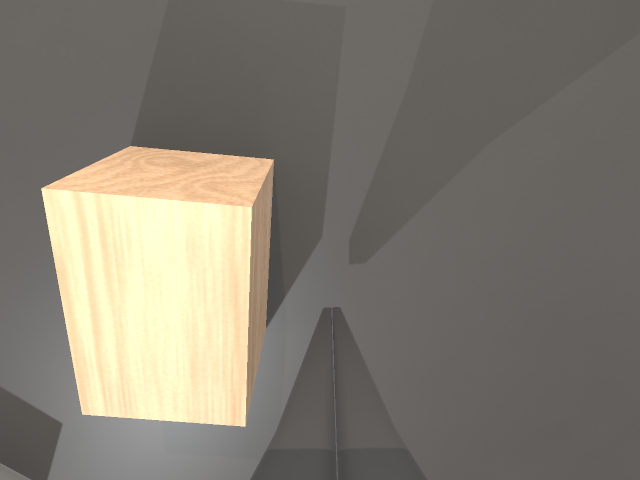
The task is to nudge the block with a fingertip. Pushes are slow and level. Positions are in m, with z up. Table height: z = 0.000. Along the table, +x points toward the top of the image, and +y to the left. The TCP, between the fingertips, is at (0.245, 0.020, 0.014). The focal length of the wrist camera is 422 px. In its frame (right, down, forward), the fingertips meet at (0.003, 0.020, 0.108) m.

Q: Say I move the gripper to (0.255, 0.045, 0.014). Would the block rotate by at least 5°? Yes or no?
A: No
